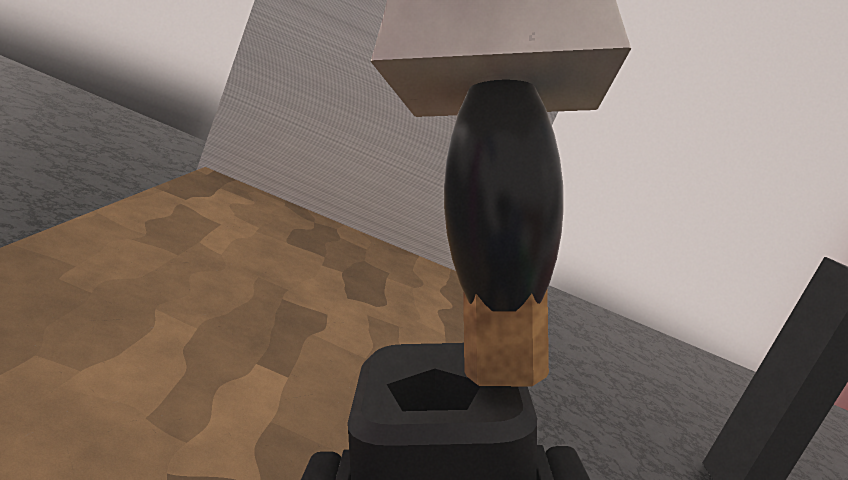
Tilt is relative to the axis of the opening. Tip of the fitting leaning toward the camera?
Yes
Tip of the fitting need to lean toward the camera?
No
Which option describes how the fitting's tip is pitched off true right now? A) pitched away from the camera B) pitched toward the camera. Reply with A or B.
B
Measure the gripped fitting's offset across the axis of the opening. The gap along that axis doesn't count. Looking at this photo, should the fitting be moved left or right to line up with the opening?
It should be moved left.
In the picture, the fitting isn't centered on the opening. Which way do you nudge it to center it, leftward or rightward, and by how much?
Leftward, 8 mm
